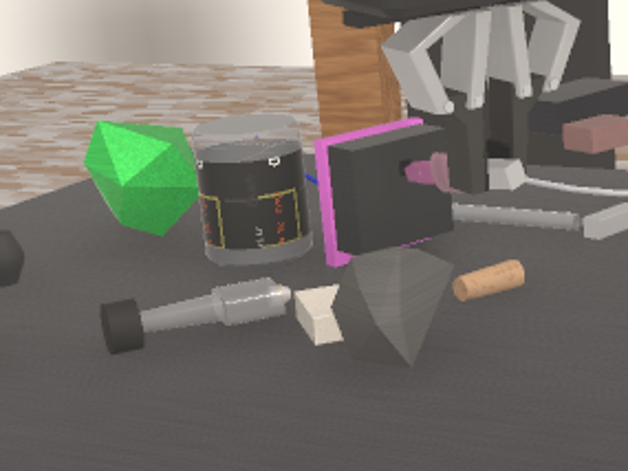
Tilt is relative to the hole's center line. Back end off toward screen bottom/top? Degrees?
Toward screen top, 7°

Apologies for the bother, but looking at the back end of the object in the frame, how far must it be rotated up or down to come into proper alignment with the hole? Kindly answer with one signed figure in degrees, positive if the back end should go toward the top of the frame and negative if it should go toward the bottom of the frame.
-7°

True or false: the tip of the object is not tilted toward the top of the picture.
True
